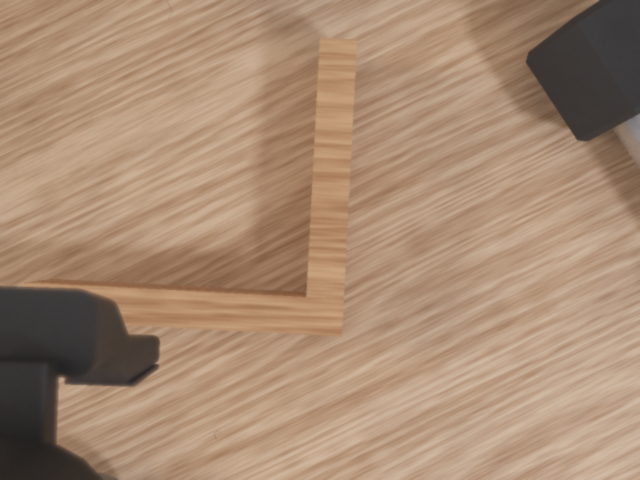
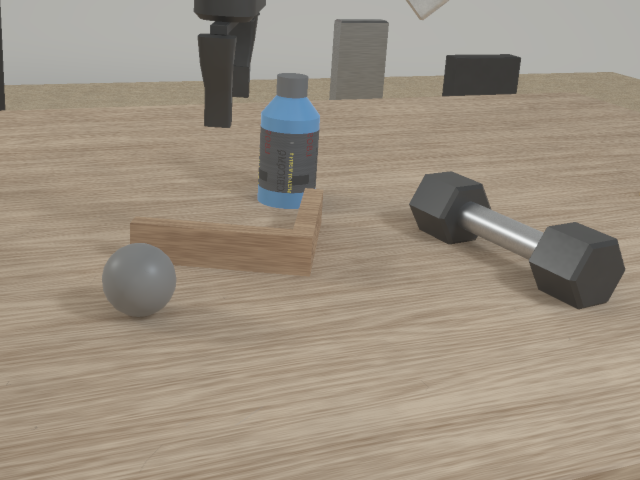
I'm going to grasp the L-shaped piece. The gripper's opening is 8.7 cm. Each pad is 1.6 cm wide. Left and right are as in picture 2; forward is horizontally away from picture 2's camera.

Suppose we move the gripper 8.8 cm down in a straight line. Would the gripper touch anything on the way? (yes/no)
no
